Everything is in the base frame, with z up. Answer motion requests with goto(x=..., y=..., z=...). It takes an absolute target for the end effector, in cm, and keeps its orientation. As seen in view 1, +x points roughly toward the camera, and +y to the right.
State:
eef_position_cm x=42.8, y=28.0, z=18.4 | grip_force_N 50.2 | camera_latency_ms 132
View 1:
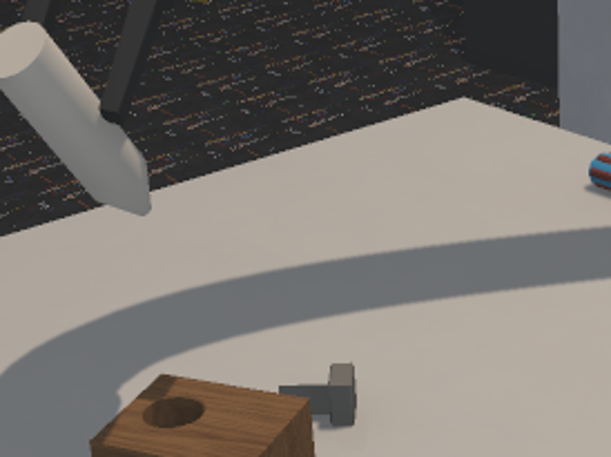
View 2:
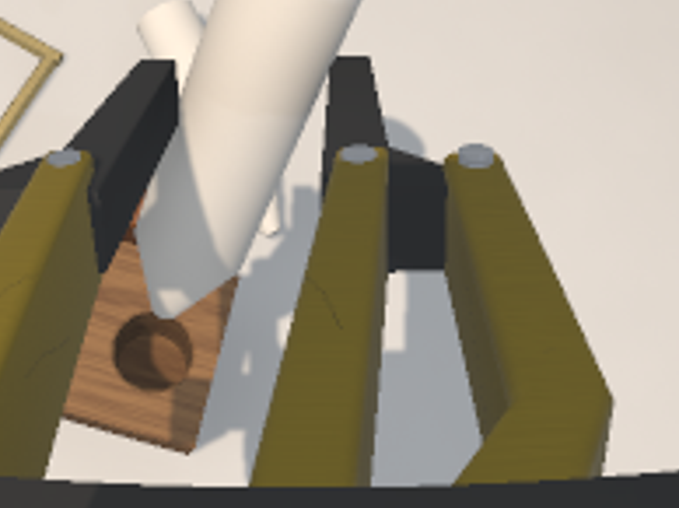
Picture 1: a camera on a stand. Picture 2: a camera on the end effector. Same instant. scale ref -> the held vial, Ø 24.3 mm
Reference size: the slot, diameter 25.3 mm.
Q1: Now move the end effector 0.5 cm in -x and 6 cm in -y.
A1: goto(x=42.3, y=22.0, z=18.4)

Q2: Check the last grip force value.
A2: 50.2 N
